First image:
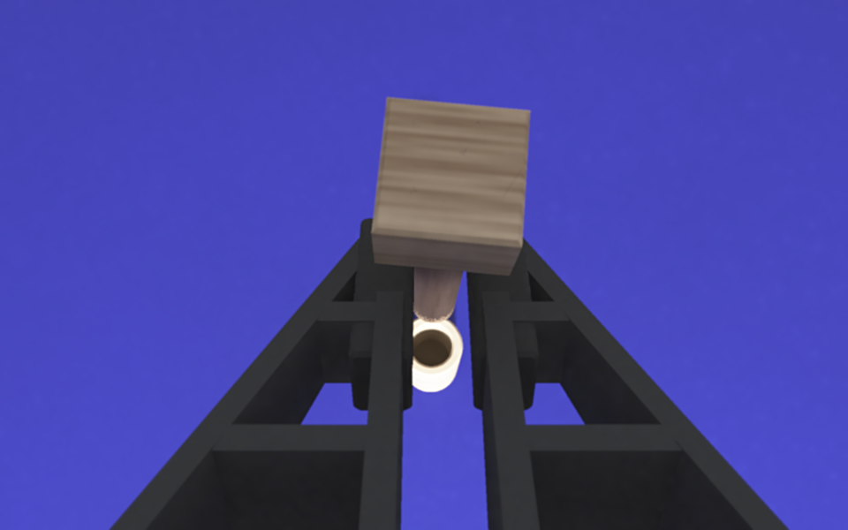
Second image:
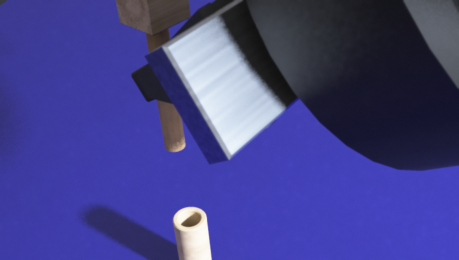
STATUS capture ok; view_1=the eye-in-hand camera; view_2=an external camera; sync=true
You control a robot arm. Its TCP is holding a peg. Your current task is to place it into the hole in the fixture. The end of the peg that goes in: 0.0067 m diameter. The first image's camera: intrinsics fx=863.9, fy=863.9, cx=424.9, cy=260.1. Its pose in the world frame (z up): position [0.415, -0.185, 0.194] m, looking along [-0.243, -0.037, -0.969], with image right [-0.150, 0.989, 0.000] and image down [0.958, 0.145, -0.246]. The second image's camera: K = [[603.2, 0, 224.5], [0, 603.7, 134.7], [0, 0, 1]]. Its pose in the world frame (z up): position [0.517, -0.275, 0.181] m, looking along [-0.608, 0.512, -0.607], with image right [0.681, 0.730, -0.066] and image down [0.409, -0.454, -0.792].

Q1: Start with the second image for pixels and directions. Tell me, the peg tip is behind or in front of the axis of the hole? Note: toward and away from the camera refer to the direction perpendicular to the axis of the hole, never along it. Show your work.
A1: Tip at (175, 145), hole at (189, 218)
Gap along the axis ≈ 32.0 mm
Pushed straight in, it lands at (185, 215)
Its miss has a component of 2.9 px away from the viewer
Scale that way ≈ 1.99 px/mm
Offset = 2.9 / 1.99 = 1.5 mm
Final answer: behind
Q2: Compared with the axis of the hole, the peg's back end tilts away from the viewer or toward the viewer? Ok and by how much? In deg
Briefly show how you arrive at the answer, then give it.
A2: If it were straight, the peg would be seen about 52° from end-on
It's seen about 55° from end-on
Its back end leans 55 - 52 = 3° away from the viewer, so its tip points toward the viewer
Final answer: away, 3°
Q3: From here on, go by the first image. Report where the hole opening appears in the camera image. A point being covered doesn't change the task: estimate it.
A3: (431, 345)
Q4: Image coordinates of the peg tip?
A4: (433, 302)
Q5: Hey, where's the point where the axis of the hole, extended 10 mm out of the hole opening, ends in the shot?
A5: (431, 337)
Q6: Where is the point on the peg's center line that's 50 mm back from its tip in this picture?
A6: (450, 186)
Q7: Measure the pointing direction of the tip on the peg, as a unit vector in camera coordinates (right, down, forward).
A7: [-0.03, 0.28, 0.96]
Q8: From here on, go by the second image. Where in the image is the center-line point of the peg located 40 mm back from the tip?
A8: (157, 33)
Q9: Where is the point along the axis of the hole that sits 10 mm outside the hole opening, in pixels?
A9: (186, 197)
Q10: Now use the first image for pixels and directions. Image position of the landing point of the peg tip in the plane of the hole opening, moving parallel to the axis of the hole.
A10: (431, 335)
